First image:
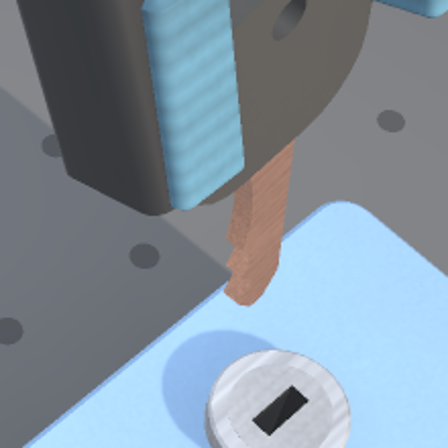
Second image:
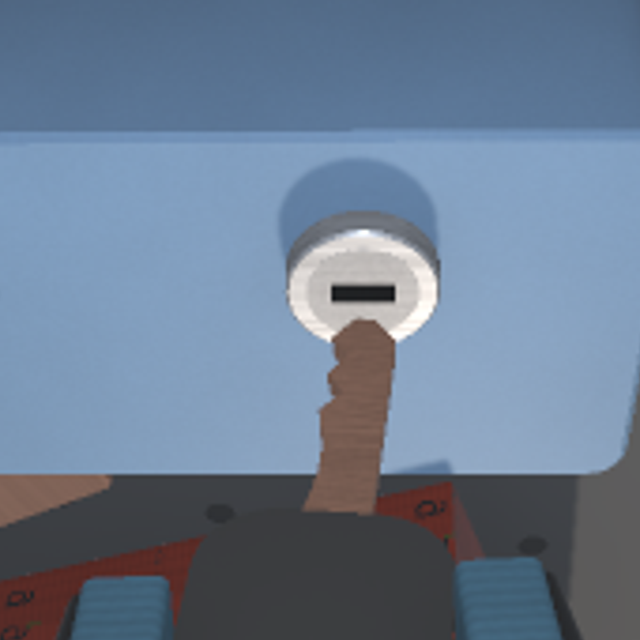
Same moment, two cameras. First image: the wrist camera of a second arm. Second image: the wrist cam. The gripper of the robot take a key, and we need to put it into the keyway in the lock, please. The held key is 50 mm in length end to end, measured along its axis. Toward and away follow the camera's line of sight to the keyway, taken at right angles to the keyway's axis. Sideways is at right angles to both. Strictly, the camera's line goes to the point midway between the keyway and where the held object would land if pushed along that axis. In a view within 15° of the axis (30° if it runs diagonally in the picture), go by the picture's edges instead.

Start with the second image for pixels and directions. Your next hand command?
Tilt the key's tail end 6° right and 4° away from the camera, pivoting on its tip. Move the key 9 mm away from the camera. Then slide it straight in.
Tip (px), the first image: (248,294)
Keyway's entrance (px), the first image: (280,410)
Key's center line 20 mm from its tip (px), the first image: (257,192)
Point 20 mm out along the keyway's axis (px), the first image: (315,326)
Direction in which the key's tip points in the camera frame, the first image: [0.08, 0.43, 0.90]
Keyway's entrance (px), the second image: (362,293)
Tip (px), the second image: (365,328)
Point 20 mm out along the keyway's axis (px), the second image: (363,424)
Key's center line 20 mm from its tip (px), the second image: (343,466)
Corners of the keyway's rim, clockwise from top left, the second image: (330,283), (395,283), (395,303), (330,303)
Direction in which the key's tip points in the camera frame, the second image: [0.13, -0.70, 0.70]
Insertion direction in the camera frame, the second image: [0.02, -0.75, 0.66]
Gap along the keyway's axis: 15 mm
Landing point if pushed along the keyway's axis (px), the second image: (365,230)
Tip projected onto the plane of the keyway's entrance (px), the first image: (227,360)
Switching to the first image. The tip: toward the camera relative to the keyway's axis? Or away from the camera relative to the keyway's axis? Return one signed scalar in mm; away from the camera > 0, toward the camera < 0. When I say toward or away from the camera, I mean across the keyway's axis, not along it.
+4
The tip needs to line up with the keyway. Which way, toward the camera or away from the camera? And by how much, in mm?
4 mm toward
